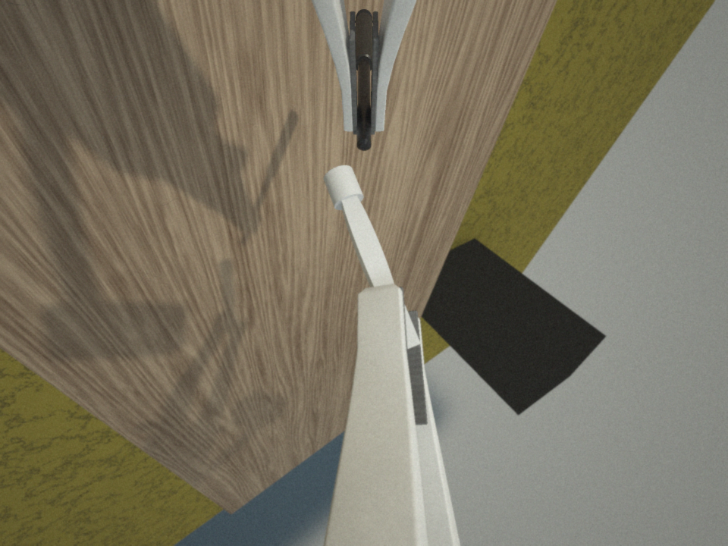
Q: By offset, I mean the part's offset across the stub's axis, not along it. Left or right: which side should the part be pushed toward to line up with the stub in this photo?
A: right

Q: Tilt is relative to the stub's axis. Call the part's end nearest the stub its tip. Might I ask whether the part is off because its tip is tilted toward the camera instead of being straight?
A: Yes

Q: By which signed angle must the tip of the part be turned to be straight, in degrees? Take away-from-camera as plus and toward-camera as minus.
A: +19°

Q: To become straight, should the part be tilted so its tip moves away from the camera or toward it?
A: It should be tilted so its tip moves away from the camera.

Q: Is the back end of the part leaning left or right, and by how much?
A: Right, 22°
